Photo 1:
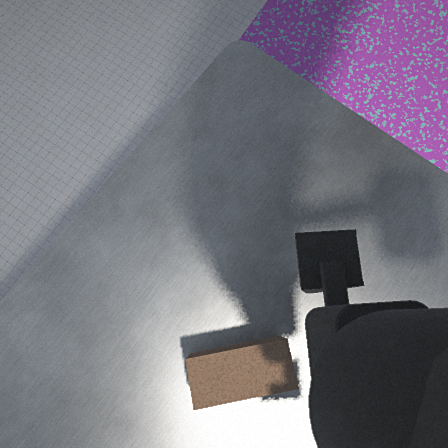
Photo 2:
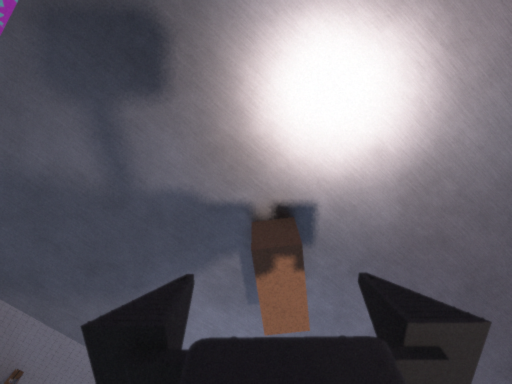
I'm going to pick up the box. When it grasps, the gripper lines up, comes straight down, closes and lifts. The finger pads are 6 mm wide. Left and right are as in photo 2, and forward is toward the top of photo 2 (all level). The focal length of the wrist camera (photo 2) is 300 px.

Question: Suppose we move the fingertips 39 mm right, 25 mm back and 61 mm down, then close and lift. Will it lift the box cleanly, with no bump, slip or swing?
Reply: No.

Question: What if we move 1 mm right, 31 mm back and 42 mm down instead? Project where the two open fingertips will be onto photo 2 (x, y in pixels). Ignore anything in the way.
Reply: (211, 279) and (333, 278)

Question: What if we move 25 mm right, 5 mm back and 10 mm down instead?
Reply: (246, 274) and (399, 273)
